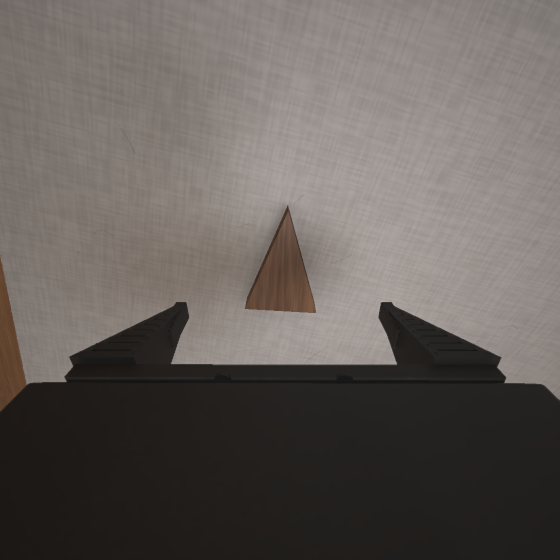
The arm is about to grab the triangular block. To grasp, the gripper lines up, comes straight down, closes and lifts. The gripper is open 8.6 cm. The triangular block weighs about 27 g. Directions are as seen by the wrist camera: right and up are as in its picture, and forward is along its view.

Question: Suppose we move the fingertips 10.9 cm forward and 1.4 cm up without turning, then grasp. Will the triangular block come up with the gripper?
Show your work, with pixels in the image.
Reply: Open fingertips: (230, 279) and (334, 279)
Their height above the table: 0.7 cm
Way in: clear.
The fingers overlap it by 1.2 cm from their tips.
Width at the pads: 4.5 cm
Once gripped, the pads press on it about 20° from head-on.
Weight: about 27 g
Center of mass: (282, 276), 0.4 cm horizontally from the middle of where it's gripped
The pads can hold that.
Answer: Yes
